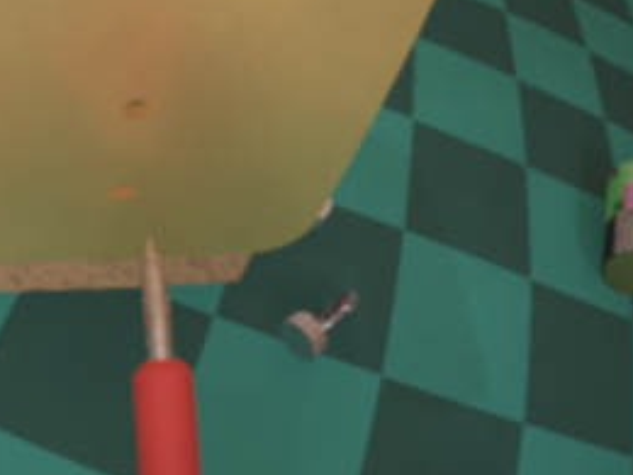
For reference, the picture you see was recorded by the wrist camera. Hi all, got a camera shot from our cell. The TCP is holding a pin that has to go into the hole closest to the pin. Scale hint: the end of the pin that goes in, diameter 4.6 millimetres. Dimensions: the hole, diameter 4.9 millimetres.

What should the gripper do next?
Tilt the pin's rear end 12° towards the camera, pivoting on its leading end. Move the pin 4 mm left and 2 mm towards the camera. Then push it straight in.
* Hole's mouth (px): (122, 192)
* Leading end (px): (149, 237)
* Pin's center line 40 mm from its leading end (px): (169, 463)
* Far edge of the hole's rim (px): (123, 200)
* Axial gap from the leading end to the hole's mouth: 9 mm
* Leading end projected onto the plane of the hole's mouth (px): (143, 194)
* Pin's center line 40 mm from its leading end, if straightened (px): (175, 458)
